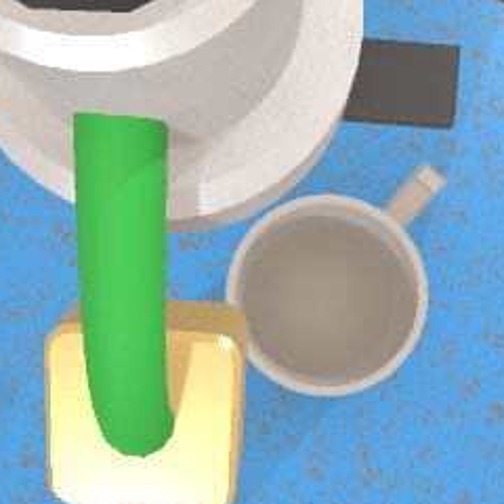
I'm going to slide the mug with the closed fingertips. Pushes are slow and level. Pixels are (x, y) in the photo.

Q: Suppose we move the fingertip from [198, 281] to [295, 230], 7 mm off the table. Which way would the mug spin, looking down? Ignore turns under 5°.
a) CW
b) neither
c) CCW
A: a
